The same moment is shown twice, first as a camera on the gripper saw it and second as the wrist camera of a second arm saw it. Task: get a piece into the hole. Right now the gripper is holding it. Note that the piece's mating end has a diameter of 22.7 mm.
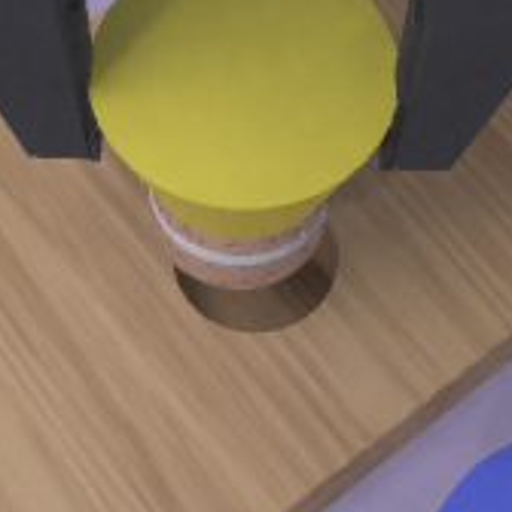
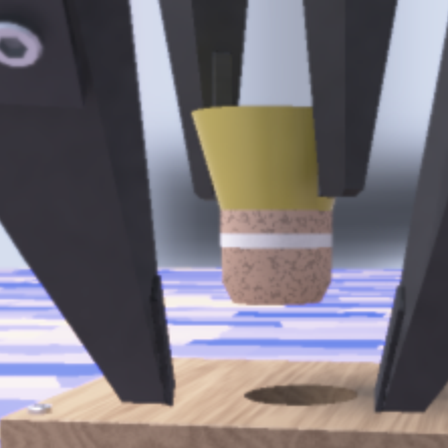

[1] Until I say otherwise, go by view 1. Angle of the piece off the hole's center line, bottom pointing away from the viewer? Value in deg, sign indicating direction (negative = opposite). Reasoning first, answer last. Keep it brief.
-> If it were straight, the piece would be seen about 25° from end-on
It's seen about 26° from end-on
Its top leans 26 - 25 = 1° away from the viewer, so its bottom points toward the viewer
So: -1
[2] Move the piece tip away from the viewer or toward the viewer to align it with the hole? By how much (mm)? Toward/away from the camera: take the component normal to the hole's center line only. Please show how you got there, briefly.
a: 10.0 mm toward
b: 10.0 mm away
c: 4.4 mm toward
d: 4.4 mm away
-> View 1: bottom at (239, 221), hole at (255, 253)
View 2: bottom at (277, 301), hole at (301, 394)
Let g be the gap along the axis, d the offset away from view 1's camera, and s the offset to the right in view 1
s ≈ -2.6 mm
In view 1 it looks 4.1 mm out along the axis: 0.41 g + 0.91 d + 0.01 s = 4.1
In view 2 it looks 19.3 mm out along the axis: 0.98 g + 0.11 d - 0.14 s = 19.3
Solving: g = 19.8 mm, d = -4.4 mm
So: d
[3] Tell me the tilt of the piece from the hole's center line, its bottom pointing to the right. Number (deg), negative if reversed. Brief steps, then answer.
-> Bottom at (239, 221)
30 mm back along its center line: (243, 107)
If it were straight, that would be at (244, 108)
The difference has a component of 0.3 px to the left
At about 8.79 px/mm, that's 0.3 / 8.79 = 0.0 mm
Its top leans asin(0.0 / 30) = 0° that way
So: 0
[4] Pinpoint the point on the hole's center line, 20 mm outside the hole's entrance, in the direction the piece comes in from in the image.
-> (260, 192)
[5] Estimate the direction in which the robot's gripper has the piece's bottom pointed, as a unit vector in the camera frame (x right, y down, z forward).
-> [-0.09, 0.54, 0.84]
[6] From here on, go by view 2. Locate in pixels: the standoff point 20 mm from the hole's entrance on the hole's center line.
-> (301, 300)
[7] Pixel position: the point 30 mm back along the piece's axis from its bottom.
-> (276, 156)
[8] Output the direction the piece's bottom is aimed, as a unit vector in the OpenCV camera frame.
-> [0.00, 0.99, 0.11]
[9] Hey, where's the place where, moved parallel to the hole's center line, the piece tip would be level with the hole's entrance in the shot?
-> (277, 395)
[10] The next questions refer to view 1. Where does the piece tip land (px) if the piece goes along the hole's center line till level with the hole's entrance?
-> (236, 281)
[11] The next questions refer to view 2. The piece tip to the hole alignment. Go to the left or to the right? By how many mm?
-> Right, 5.0 mm
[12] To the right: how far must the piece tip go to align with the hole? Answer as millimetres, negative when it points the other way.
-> 5.0
